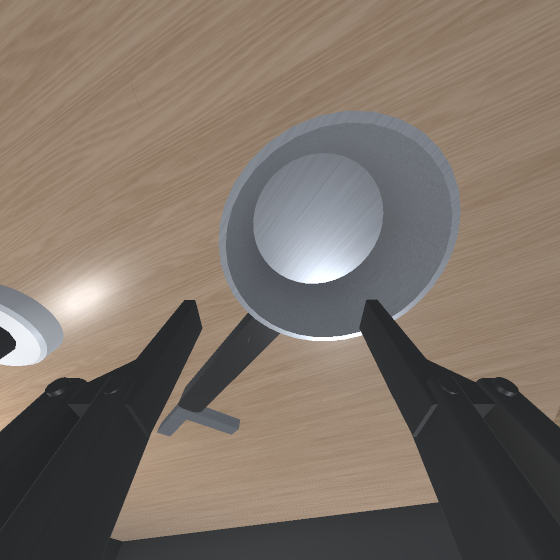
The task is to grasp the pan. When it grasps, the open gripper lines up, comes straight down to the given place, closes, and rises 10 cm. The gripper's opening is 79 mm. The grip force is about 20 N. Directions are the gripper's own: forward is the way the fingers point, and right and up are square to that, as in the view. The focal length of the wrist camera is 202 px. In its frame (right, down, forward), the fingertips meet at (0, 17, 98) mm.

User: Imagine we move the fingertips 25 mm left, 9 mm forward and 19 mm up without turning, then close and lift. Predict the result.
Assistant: The fingers miss it, and close on air.

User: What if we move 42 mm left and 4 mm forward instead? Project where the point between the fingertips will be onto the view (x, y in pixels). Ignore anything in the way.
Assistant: (198, 309)

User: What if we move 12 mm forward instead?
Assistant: (280, 300)
